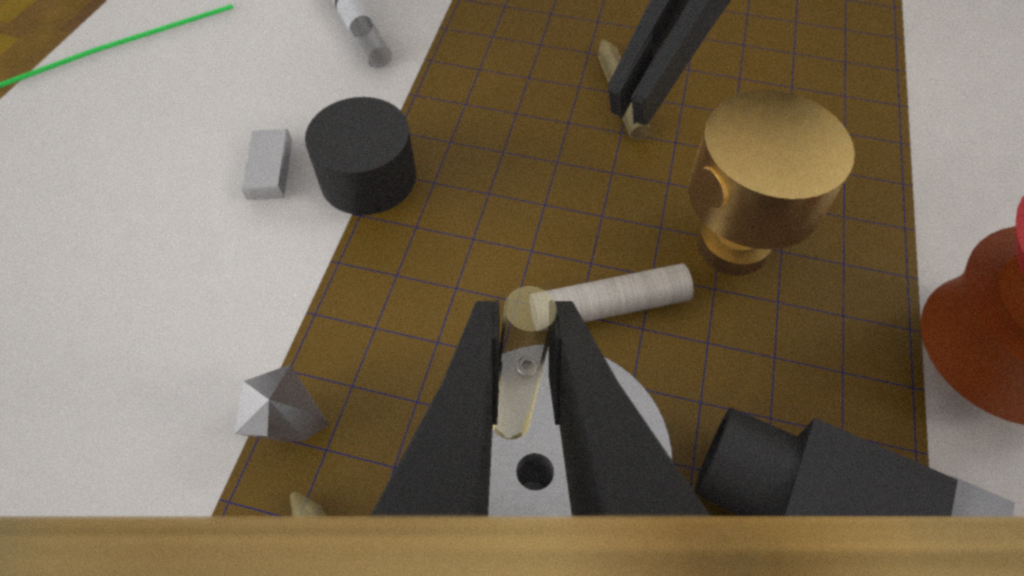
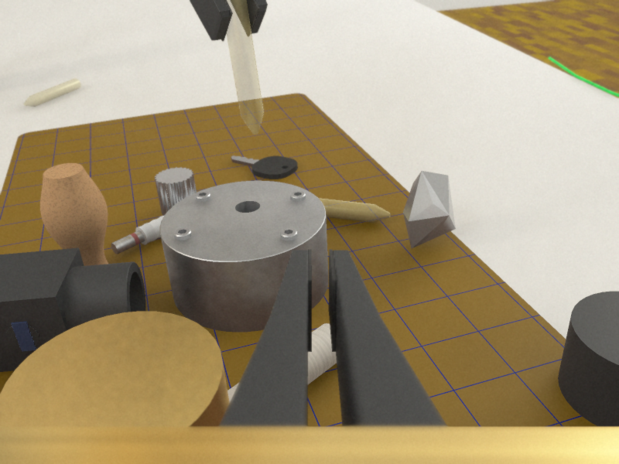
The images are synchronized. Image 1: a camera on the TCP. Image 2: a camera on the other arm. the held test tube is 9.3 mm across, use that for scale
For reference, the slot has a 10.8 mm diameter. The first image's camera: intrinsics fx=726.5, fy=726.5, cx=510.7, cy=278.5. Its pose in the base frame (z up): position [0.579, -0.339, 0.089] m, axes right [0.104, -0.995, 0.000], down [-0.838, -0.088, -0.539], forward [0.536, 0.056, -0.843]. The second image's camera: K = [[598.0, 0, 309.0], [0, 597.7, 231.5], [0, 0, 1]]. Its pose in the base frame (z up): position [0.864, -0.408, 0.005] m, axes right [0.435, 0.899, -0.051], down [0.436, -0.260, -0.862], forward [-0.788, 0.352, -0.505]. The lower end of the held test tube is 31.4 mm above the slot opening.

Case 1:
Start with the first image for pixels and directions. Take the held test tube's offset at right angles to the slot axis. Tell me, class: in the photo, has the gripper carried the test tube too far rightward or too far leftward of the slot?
It has carried it too far leftward.
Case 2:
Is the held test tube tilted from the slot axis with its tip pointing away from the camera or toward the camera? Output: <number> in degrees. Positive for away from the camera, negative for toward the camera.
-1
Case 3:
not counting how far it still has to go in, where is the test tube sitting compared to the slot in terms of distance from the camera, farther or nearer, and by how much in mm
nearer, 1 mm
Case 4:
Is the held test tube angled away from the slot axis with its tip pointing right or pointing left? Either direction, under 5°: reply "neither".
neither
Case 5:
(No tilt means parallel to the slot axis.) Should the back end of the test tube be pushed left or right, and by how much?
Left, 4°
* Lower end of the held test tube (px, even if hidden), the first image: (508, 433)
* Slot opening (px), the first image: (535, 471)
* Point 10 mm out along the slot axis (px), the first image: (536, 460)
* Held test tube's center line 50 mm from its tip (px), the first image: (525, 337)
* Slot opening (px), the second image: (247, 206)
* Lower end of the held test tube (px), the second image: (255, 133)
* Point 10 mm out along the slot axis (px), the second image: (245, 185)
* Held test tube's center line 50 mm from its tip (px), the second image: (234, 6)
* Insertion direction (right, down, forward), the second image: [0.05, 0.86, 0.51]
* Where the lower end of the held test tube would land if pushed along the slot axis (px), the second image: (262, 201)
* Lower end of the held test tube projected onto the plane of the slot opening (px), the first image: (508, 473)
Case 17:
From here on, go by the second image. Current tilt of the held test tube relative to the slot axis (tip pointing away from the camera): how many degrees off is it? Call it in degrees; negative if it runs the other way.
2
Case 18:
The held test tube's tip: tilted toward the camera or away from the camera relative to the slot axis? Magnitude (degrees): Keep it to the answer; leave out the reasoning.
Away, 2°
